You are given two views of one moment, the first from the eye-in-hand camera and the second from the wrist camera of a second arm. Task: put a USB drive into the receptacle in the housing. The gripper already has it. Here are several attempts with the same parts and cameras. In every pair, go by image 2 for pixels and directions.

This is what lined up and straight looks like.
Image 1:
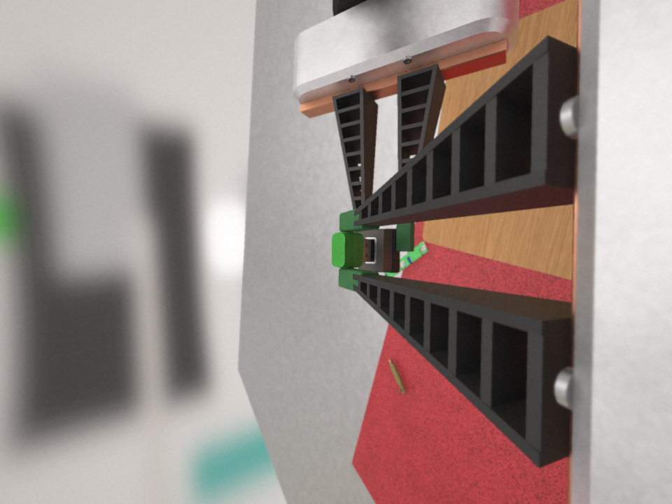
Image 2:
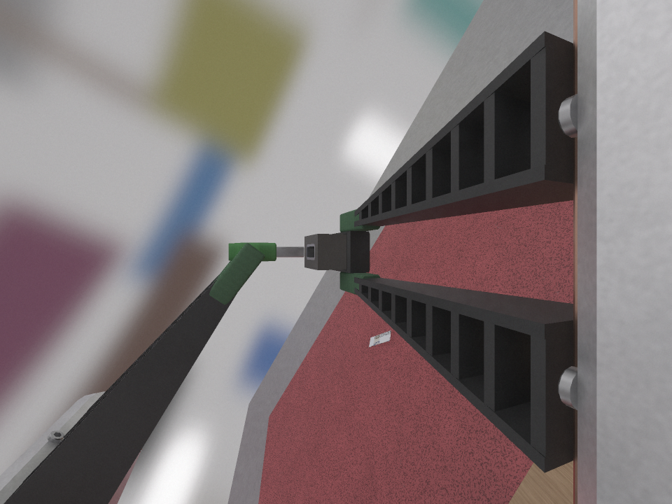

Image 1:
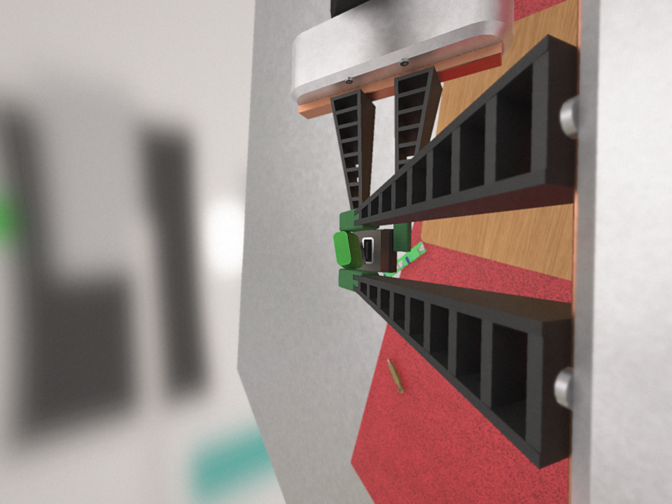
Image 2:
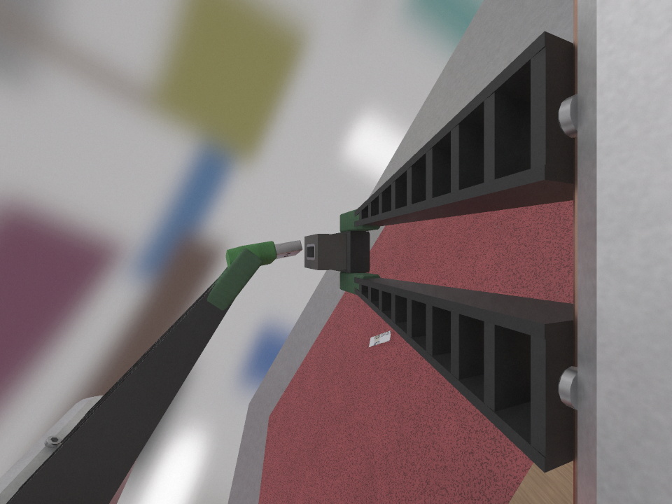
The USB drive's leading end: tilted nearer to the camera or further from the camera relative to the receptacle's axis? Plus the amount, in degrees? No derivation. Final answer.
further, 5°
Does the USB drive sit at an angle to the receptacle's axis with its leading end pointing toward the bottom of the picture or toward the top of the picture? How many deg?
up, 10°
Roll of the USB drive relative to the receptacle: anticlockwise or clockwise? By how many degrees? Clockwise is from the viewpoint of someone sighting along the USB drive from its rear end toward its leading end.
anticlockwise, 12°
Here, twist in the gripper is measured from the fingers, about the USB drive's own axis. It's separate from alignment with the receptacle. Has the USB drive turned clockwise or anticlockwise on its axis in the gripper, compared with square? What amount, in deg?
anticlockwise, 12°
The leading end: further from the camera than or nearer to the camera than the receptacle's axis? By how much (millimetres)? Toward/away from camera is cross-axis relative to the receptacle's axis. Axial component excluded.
further, 2 mm
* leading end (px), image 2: [298, 247]
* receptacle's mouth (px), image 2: [310, 251]
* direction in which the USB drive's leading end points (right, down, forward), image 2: [0.89, -0.18, 0.43]

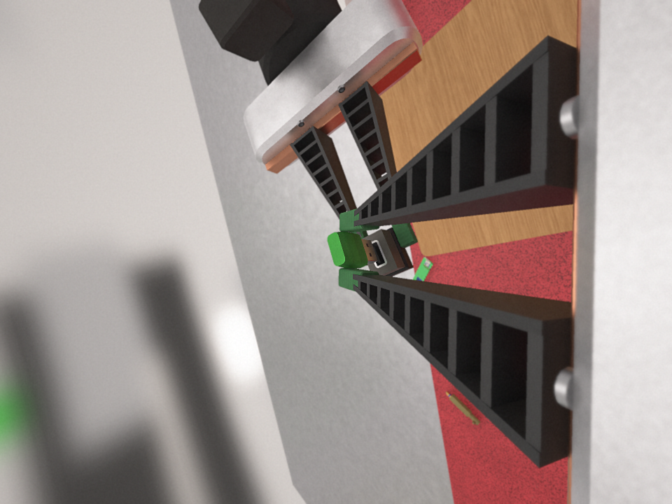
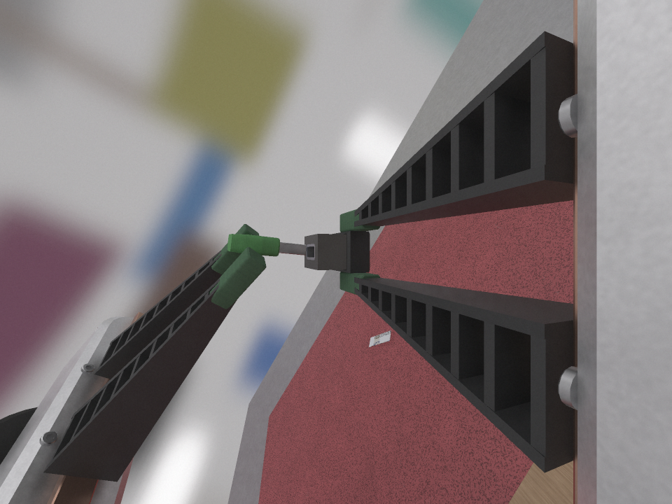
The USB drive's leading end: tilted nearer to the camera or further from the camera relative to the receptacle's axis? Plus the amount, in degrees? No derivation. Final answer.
further, 5°
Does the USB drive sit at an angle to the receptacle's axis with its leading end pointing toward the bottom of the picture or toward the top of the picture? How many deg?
down, 5°
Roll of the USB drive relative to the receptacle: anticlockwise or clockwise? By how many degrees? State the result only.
clockwise, 2°
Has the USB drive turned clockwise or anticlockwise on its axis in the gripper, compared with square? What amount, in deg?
anticlockwise, 23°
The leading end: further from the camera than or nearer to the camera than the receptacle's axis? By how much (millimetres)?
nearer, 2 mm
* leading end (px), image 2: [301, 249]
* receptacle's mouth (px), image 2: [310, 251]
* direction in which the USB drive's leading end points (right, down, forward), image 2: [0.90, 0.09, 0.43]

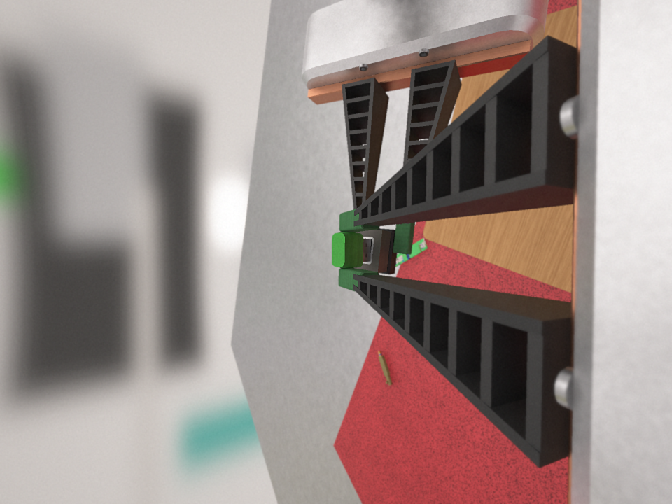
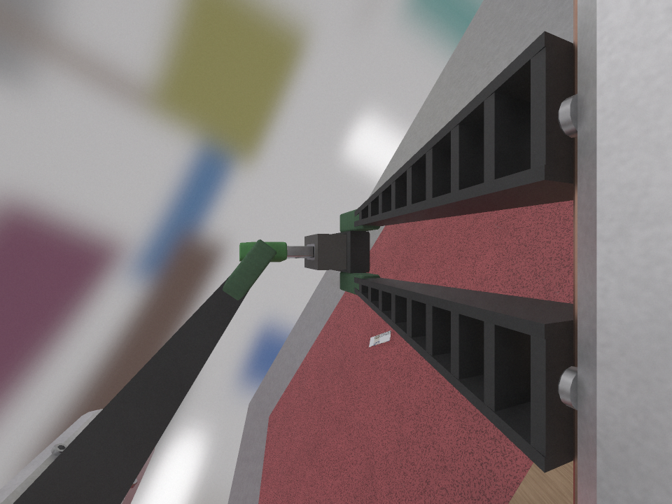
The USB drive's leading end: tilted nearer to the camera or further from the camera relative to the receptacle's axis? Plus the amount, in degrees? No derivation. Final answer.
0°
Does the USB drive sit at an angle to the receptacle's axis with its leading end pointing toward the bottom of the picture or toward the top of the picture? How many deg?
0°
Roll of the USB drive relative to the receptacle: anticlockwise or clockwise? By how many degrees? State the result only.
anticlockwise, 6°
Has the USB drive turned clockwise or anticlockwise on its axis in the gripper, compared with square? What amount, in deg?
0°
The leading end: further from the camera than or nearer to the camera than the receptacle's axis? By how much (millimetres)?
0 mm
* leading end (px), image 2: [310, 252]
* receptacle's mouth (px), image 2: [310, 251]
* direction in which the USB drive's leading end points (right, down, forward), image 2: [0.94, 0.00, 0.35]

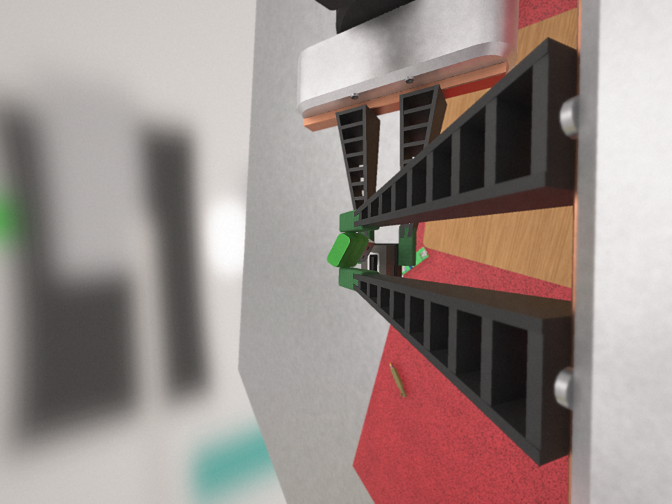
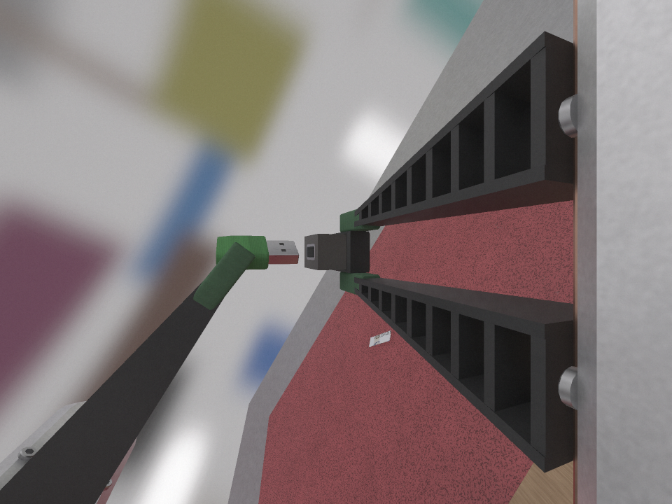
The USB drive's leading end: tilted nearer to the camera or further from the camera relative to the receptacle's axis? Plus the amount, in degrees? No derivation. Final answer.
0°
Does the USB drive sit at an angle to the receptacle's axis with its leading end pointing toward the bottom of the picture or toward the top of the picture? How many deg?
0°
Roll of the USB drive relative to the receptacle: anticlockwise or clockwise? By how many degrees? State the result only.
clockwise, 30°
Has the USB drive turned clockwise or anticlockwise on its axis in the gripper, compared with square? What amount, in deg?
clockwise, 30°
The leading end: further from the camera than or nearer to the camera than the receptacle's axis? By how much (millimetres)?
nearer, 8 mm
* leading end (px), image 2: [295, 251]
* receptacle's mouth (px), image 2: [310, 251]
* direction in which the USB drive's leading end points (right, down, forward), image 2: [0.94, 0.00, 0.35]
